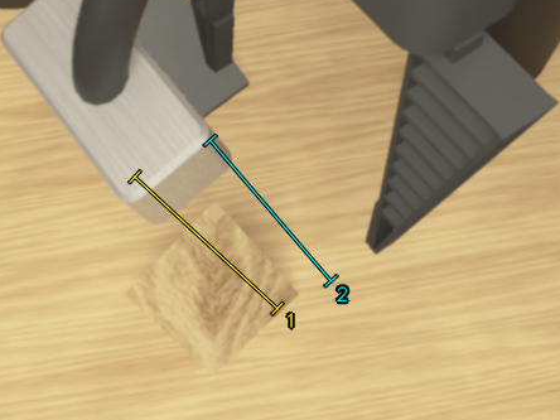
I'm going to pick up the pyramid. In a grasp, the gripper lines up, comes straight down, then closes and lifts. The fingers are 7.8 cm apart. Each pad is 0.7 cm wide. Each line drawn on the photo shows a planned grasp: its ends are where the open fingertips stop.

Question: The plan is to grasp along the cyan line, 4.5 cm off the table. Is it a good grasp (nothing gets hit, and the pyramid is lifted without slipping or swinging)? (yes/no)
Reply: no
